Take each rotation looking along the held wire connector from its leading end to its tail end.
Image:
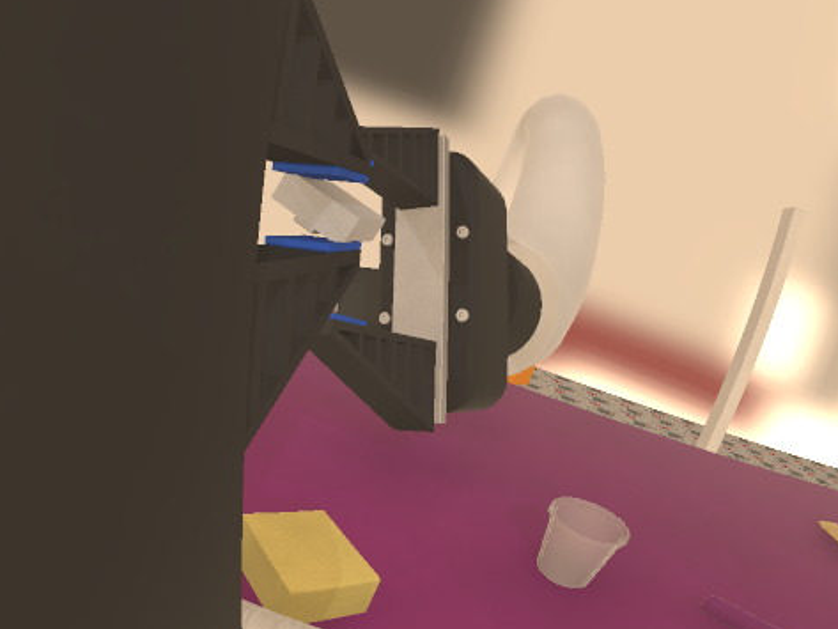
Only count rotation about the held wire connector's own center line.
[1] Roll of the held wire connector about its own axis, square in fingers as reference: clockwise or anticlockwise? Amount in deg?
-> 28 deg anticlockwise
